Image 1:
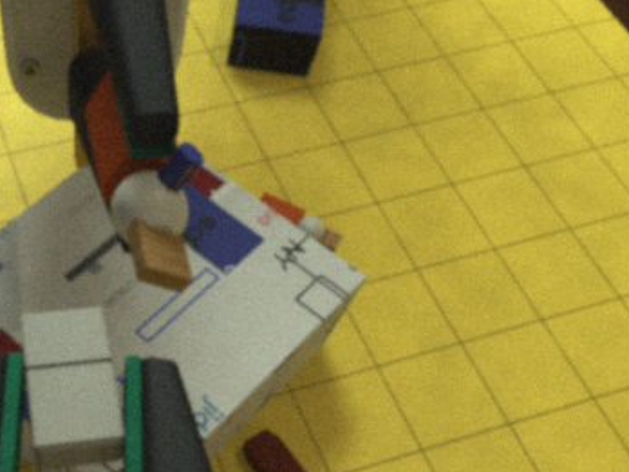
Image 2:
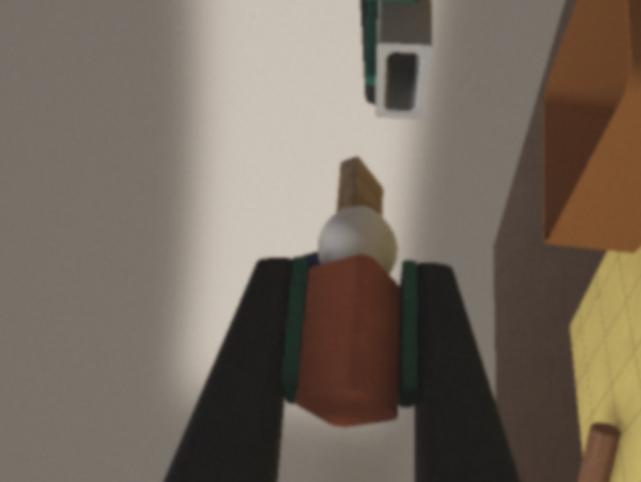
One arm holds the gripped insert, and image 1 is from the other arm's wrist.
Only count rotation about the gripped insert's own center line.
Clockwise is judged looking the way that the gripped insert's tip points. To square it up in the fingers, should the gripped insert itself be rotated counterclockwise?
no
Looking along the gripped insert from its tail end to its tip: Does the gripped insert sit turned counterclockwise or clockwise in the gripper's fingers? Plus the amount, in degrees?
counterclockwise, 29.9 degrees
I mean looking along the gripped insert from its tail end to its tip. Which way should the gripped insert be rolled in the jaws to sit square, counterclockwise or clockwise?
clockwise
